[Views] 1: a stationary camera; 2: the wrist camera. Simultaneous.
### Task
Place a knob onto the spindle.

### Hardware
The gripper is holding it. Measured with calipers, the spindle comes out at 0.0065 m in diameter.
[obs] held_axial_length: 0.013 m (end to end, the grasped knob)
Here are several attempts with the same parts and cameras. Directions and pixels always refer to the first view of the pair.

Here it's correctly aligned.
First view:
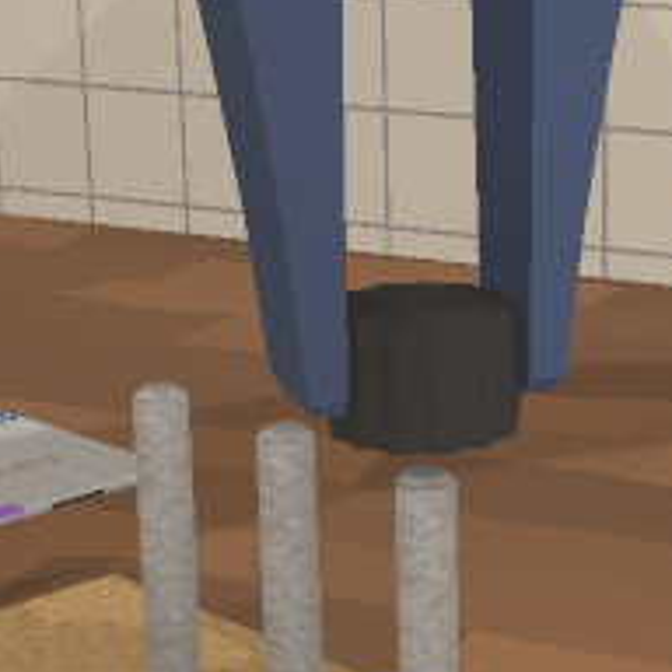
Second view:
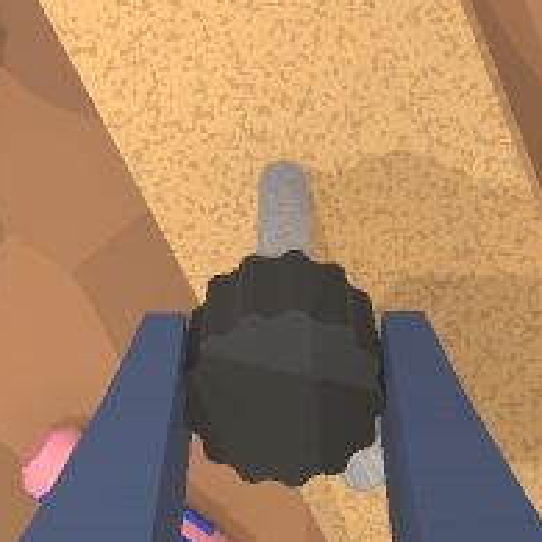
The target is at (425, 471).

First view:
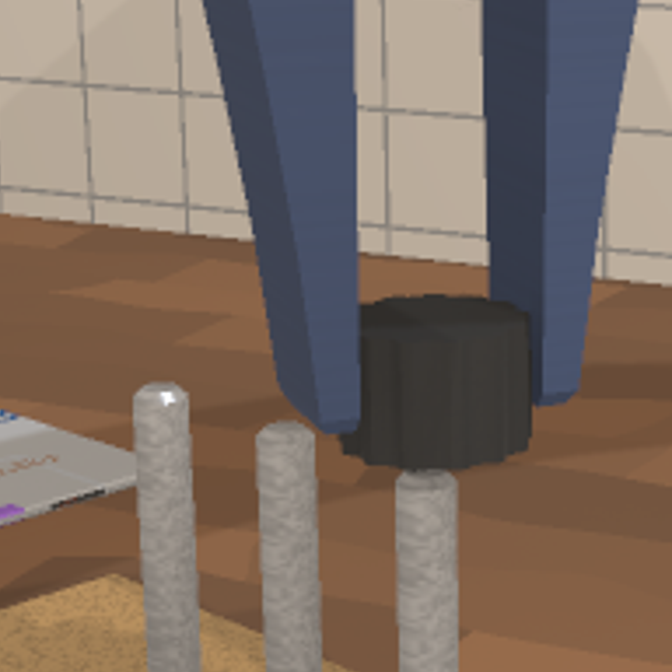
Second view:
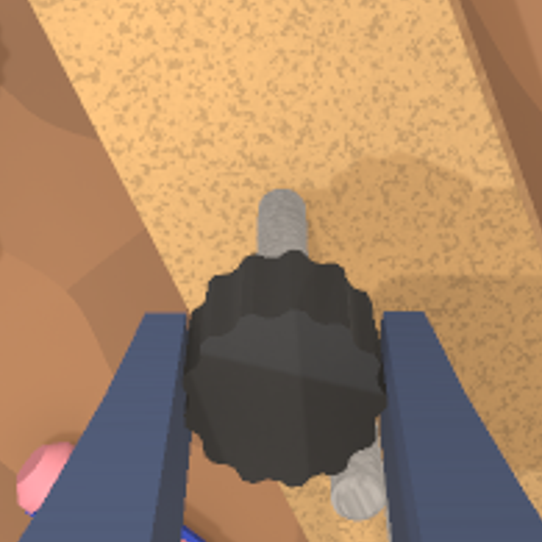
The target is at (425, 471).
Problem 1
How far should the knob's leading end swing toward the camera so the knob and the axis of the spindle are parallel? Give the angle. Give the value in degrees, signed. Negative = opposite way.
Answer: 0
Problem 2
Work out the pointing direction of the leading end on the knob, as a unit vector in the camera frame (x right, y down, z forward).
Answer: [-0.02, 0.96, 0.28]

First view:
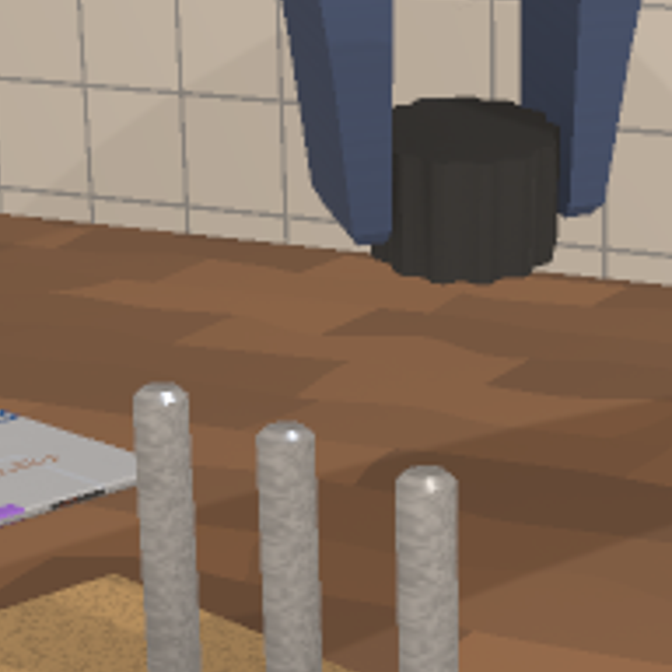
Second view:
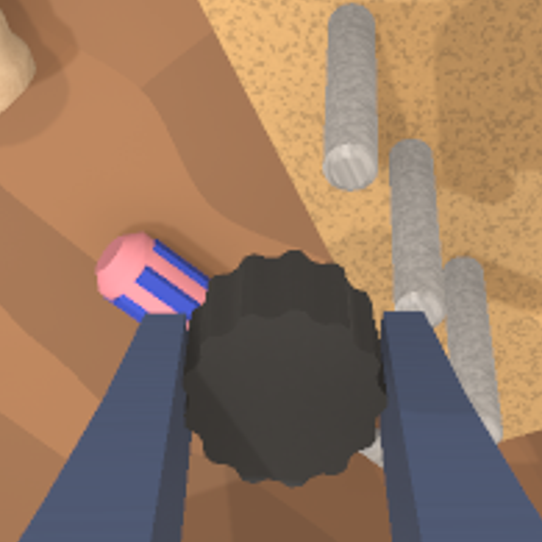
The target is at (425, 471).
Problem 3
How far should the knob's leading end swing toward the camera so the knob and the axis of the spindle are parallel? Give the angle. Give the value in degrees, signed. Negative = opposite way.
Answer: 11
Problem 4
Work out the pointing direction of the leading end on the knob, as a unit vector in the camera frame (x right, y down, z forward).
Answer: [-0.06, 0.89, 0.45]
